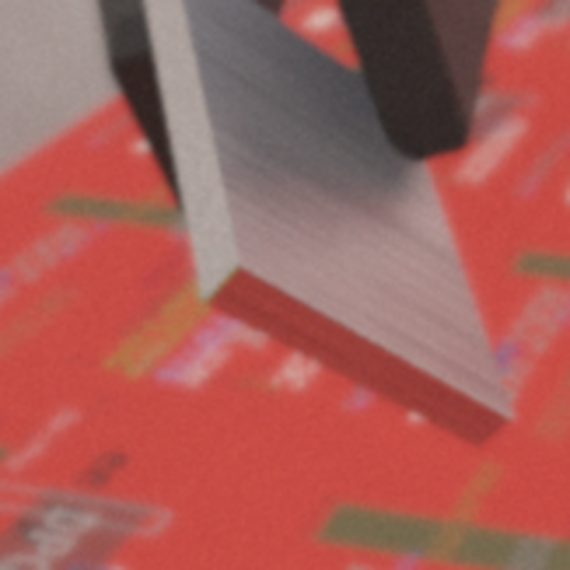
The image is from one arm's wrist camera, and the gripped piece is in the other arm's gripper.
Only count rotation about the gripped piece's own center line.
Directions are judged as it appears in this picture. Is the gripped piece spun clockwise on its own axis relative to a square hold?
no
